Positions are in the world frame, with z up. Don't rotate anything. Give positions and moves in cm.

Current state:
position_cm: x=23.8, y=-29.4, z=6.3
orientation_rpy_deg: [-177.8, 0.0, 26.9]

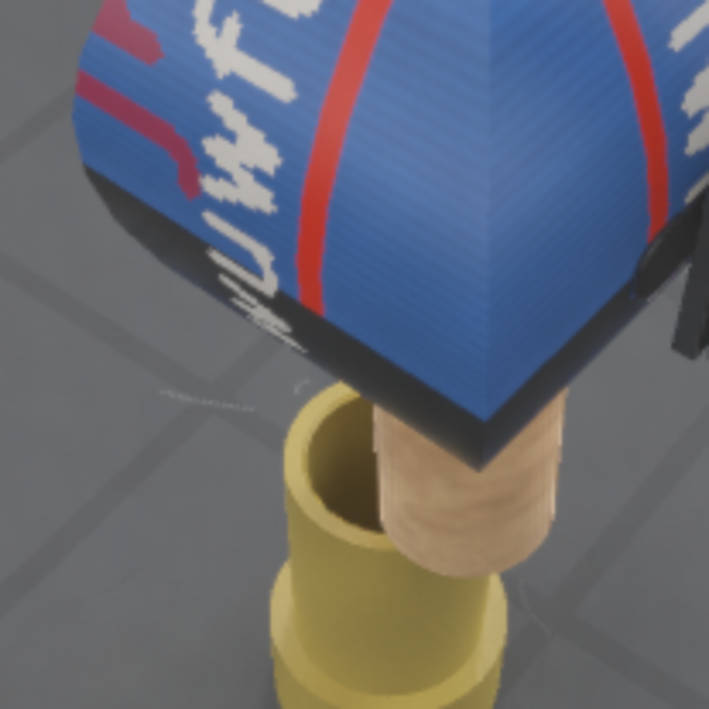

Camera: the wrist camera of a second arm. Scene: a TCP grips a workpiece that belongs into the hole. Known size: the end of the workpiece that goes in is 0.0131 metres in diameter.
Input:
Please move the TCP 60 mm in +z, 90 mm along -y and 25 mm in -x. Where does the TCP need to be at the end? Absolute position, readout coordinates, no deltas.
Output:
x=21.3, y=-38.4, z=12.3

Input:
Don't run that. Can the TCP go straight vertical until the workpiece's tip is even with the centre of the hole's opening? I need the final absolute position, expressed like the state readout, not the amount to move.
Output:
x=23.8, y=-29.4, z=6.3
